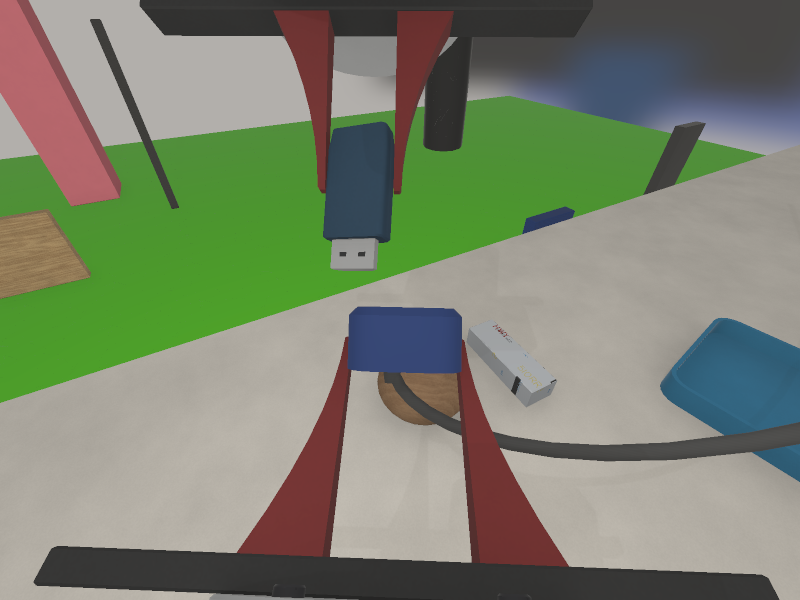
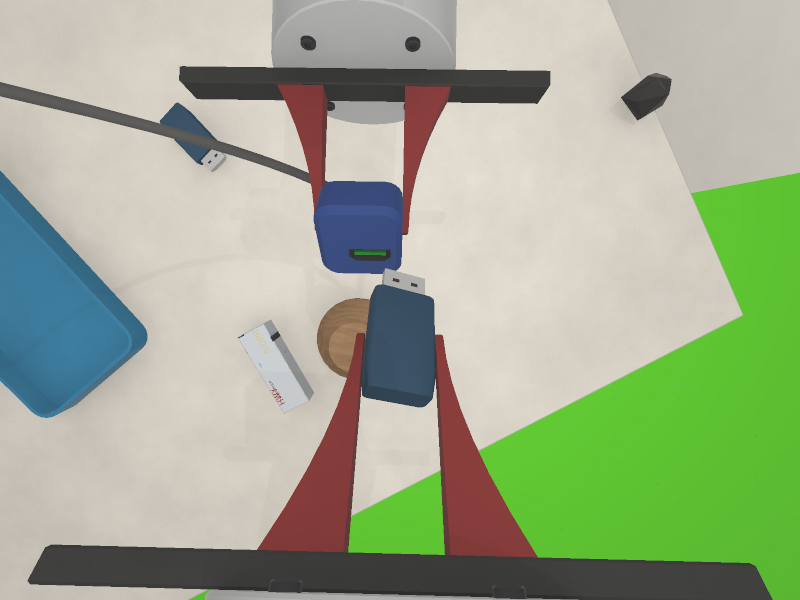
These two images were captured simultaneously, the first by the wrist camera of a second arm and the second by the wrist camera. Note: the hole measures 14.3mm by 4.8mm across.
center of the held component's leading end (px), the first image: (354, 269)
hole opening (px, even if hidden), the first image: (393, 308)
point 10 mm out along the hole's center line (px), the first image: (394, 275)
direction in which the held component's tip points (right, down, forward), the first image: [-0.06, 1.00, -0.05]
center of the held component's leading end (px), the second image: (403, 277)
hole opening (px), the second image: (370, 255)
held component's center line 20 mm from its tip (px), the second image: (400, 326)
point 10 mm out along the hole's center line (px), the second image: (368, 275)
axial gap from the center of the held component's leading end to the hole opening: 11 mm
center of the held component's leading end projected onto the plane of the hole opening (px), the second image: (403, 254)
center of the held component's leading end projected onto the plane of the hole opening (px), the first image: (353, 307)
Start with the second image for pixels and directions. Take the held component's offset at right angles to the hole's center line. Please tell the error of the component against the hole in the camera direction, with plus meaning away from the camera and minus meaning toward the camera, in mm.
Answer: -1 mm
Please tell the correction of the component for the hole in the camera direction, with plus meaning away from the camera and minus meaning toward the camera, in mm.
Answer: +1 mm
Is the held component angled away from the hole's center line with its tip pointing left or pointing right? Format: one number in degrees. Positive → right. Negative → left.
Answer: +2
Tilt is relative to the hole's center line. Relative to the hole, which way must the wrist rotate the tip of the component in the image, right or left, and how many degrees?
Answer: Left, 2 degrees
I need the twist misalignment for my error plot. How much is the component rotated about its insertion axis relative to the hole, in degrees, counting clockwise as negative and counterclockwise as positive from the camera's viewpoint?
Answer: -18°
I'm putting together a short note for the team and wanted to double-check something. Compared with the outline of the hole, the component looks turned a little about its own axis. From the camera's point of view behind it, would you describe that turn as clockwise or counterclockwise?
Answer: Clockwise
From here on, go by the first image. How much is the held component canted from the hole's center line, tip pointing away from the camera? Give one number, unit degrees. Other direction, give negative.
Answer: -1
